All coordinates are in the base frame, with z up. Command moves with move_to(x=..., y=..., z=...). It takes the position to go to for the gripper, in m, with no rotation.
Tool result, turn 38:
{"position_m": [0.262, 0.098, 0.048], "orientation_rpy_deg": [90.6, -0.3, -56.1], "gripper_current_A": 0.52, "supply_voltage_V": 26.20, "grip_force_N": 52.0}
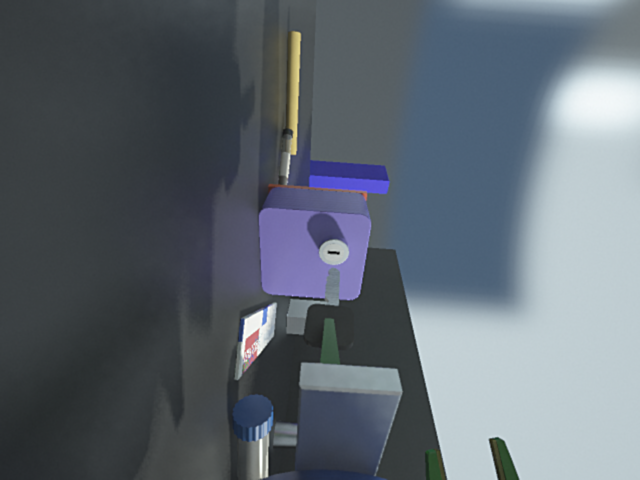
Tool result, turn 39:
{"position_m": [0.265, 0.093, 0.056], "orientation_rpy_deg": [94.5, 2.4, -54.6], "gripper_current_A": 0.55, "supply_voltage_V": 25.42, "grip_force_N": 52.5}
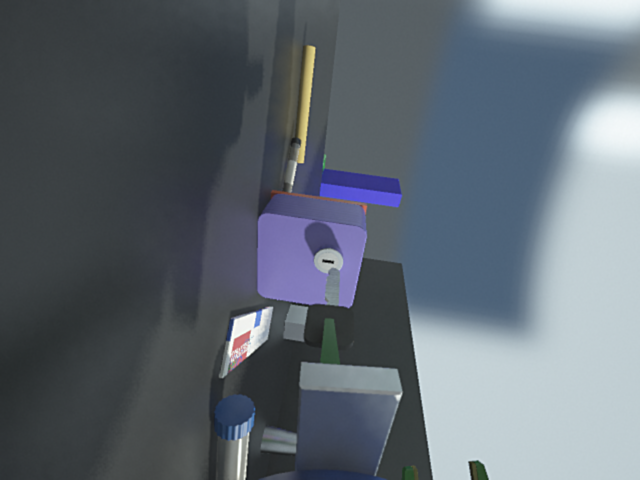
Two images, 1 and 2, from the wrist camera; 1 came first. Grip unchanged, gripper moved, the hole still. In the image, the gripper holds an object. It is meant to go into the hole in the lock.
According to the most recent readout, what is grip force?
52.5 N
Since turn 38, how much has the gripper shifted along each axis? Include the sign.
[0.003, -0.005, 0.008]
